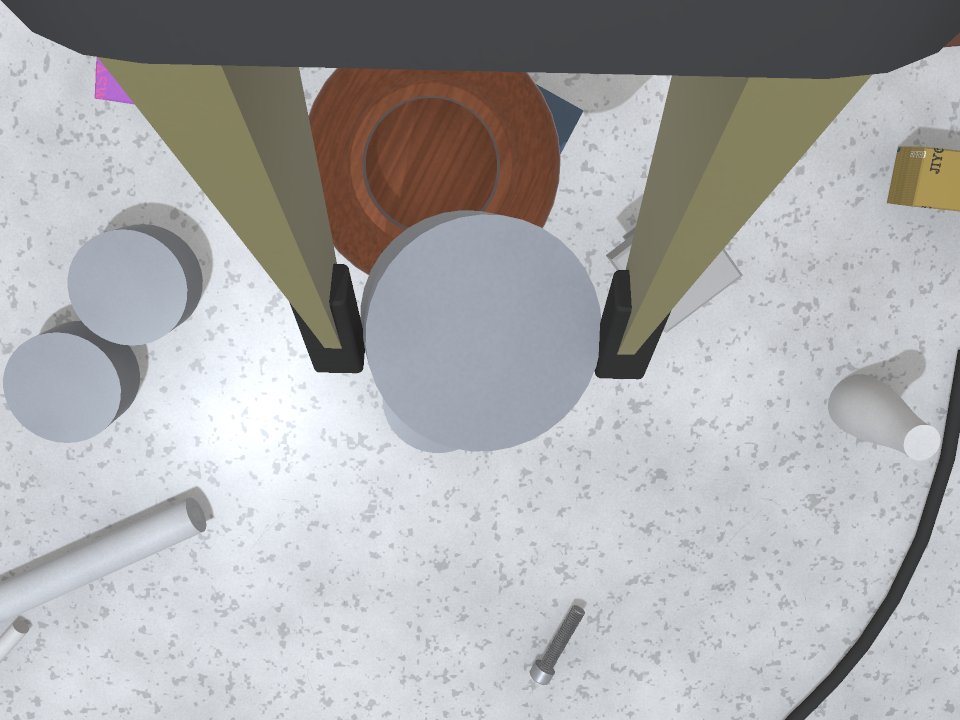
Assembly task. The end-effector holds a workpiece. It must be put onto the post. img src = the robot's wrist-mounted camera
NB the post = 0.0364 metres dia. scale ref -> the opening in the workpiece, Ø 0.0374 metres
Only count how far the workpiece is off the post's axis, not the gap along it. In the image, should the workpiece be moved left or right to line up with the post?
Left
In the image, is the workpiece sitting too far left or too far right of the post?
Right
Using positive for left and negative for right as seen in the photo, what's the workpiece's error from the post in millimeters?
-6.5 mm
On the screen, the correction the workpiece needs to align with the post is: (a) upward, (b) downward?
(a) upward
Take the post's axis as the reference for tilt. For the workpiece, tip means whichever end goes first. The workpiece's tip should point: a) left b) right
b
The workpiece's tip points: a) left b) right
a
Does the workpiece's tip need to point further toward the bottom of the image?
No
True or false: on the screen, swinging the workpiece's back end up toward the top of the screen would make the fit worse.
True
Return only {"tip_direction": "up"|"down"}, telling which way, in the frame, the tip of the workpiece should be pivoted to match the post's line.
{"tip_direction": "up"}
